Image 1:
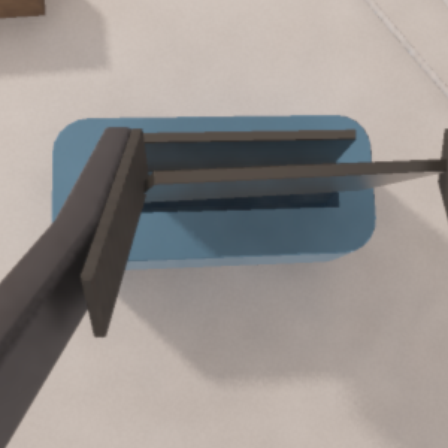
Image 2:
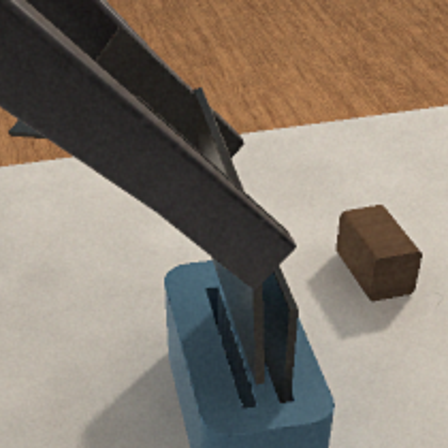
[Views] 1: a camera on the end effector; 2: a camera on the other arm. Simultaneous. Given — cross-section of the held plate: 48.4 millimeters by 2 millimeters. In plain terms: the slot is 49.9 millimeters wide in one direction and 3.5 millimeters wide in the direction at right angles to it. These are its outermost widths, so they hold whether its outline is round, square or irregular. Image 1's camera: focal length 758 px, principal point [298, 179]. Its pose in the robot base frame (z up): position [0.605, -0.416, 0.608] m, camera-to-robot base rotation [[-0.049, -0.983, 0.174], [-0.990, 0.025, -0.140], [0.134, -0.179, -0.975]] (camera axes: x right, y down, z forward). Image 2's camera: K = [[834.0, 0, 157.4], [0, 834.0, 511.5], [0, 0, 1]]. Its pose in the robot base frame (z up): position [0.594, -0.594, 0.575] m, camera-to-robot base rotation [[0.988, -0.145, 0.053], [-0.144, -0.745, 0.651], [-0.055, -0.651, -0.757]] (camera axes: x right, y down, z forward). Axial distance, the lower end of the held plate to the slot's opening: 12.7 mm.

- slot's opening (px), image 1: [229, 202]
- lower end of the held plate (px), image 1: [251, 191]
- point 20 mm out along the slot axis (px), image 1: [233, 187]
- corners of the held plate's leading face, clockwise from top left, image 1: [133, 192], [359, 181], [359, 190], [133, 202]
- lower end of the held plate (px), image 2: [234, 310]
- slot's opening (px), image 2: [229, 342]
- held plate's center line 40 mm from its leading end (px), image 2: [225, 167]
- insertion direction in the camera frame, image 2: [0.06, 0.65, 0.76]
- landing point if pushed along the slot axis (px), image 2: [233, 352]
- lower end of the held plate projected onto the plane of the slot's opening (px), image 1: [247, 200]
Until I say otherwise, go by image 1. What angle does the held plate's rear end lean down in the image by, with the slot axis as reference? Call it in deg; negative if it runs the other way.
5
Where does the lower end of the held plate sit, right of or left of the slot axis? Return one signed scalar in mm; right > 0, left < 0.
4.0
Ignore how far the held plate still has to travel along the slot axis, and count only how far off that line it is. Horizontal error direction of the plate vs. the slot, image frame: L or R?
R
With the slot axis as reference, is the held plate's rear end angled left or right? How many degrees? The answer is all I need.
right, 9°
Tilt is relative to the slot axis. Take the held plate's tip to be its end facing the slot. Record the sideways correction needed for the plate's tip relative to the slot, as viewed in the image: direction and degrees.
Right, 9°
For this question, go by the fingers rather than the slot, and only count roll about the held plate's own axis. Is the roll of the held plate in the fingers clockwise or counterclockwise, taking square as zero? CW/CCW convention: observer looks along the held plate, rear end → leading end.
counterclockwise
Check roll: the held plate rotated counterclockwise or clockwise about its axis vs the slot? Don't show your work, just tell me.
counterclockwise
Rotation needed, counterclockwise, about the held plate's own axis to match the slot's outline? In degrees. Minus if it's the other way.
-2
